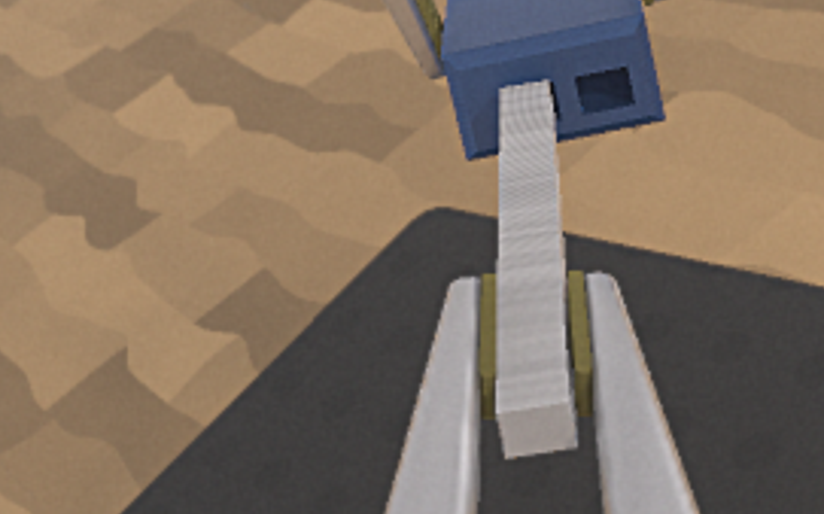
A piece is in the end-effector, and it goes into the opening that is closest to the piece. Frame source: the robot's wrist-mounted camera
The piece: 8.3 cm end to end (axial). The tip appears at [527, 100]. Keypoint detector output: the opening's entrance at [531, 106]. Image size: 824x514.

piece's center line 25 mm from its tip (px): [529, 172]
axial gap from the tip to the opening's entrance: 0.0028 m
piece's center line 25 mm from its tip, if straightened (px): [530, 172]

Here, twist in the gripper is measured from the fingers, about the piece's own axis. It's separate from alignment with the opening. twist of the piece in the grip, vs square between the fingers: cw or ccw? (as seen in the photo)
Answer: ccw

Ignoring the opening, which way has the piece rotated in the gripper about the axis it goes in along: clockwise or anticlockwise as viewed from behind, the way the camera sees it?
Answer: anticlockwise
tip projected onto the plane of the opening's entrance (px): [527, 93]
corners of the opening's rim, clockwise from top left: [500, 92], [553, 81], [561, 119], [509, 130]

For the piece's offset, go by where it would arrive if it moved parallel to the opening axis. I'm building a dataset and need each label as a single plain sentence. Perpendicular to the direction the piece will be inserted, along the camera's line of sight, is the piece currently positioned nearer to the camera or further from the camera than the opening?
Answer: It is positioned nearer to the camera.

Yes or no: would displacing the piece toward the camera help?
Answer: No
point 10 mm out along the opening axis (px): [532, 132]
